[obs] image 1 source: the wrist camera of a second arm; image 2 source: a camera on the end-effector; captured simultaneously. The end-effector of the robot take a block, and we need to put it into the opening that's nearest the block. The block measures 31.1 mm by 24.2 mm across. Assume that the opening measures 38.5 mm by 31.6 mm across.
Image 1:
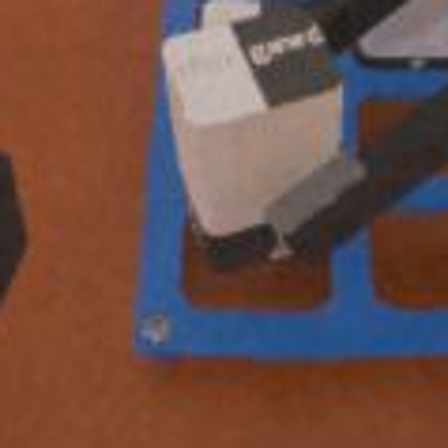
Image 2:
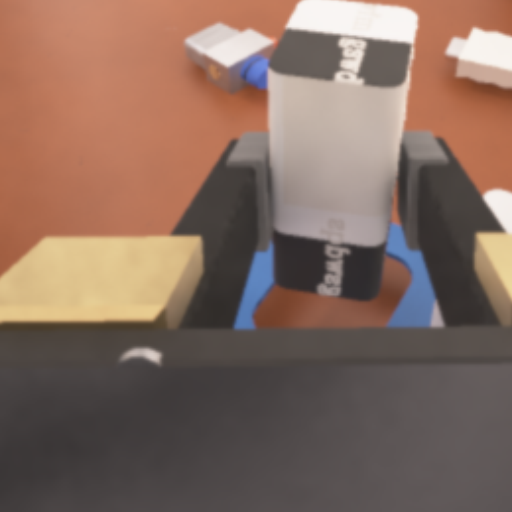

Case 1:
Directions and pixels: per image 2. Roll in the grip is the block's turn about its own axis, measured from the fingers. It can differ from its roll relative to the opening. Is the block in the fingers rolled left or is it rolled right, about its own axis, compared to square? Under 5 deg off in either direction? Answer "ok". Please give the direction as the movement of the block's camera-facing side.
left
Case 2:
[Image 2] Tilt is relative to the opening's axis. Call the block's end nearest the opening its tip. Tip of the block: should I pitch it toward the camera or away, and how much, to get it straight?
Away, 4°
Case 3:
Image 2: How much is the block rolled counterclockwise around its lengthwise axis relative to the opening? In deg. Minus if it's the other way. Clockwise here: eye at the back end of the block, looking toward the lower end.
19
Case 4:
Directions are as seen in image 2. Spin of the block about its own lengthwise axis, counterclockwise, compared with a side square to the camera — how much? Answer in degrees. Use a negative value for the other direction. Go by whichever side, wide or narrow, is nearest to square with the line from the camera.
-8
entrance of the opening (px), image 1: [256, 257]
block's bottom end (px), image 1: [259, 218]
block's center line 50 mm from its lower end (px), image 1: [251, 79]
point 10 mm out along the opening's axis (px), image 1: [258, 237]
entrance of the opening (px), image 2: [334, 293]
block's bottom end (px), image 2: [335, 246]
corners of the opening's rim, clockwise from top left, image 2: [319, 223], [421, 266], [353, 381], [240, 324]
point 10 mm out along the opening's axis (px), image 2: [334, 269]
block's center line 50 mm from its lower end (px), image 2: [346, 61]
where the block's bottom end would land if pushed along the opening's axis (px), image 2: [335, 293]
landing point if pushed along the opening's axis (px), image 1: [255, 257]
